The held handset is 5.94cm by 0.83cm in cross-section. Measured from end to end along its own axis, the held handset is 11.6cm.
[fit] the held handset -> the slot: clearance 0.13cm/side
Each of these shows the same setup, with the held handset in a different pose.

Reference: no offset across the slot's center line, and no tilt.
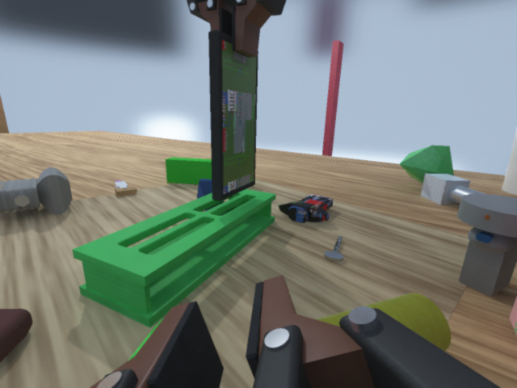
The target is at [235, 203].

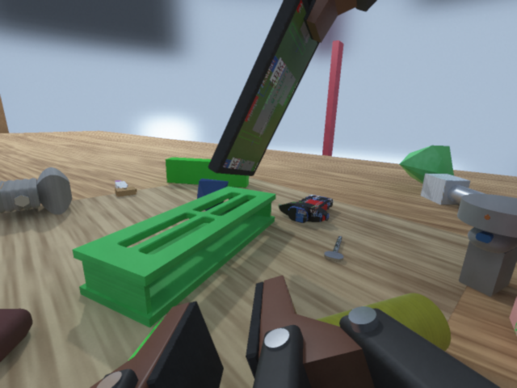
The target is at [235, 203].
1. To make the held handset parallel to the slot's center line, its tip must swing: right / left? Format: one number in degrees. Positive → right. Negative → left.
+25

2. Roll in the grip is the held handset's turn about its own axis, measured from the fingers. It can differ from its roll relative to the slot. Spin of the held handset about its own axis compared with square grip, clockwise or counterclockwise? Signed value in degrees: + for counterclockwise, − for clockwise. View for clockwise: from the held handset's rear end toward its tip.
0

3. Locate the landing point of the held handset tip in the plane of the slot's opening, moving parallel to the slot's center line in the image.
[233, 214]

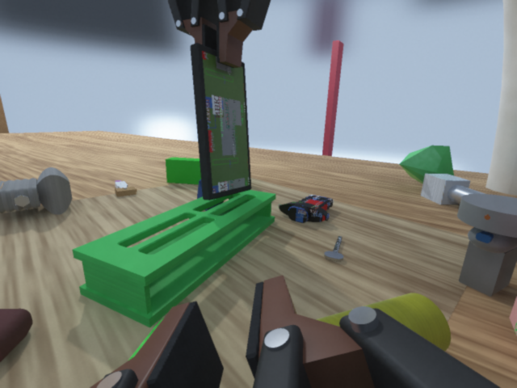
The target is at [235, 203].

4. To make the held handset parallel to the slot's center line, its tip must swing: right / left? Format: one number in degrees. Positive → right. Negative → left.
-4

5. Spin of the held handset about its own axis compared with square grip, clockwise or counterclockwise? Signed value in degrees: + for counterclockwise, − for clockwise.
-7

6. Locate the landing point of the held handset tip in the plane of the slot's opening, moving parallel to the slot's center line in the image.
[229, 201]

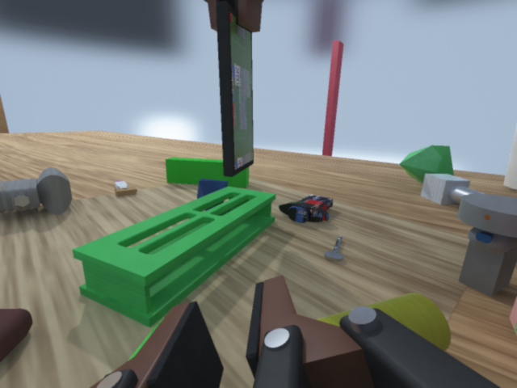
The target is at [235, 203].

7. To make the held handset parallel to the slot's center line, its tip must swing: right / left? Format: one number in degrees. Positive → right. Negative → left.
-2

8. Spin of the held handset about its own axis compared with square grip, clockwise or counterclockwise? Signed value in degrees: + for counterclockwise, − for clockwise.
+12

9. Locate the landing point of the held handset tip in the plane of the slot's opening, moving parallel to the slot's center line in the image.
[240, 201]
